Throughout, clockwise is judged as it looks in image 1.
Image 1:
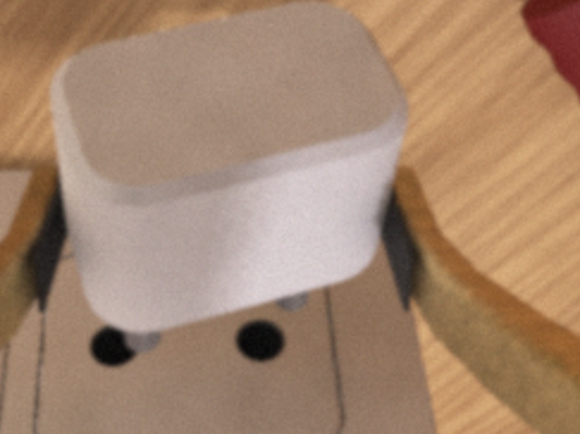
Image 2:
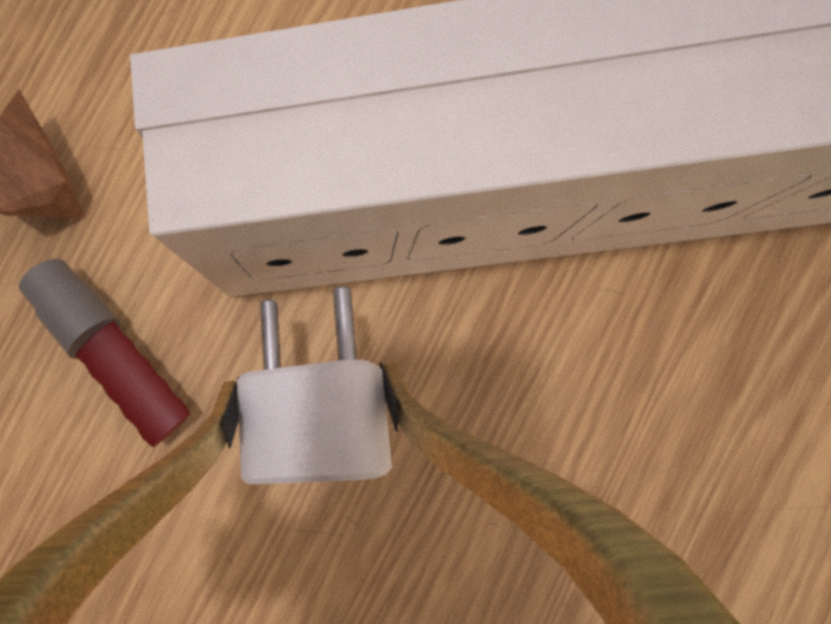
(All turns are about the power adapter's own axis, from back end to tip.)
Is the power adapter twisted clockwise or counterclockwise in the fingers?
Counterclockwise
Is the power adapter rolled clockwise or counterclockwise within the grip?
Counterclockwise
